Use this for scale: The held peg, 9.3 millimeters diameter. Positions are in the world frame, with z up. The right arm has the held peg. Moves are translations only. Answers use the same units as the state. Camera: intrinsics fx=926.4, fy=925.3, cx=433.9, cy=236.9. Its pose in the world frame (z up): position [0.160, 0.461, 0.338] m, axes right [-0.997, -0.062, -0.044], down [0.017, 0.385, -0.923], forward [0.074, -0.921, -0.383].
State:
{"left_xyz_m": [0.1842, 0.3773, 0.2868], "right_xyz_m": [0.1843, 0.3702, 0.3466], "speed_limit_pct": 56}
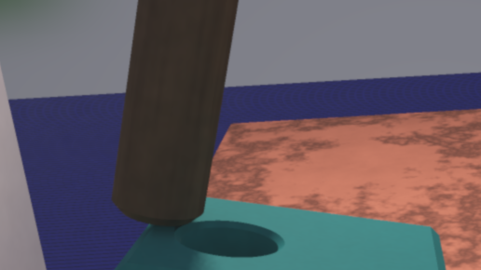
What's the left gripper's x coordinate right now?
0.1842
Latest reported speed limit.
56%
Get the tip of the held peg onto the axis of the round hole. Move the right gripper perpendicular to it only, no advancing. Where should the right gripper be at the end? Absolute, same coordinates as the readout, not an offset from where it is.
[0.1762, 0.3721, 0.3452]
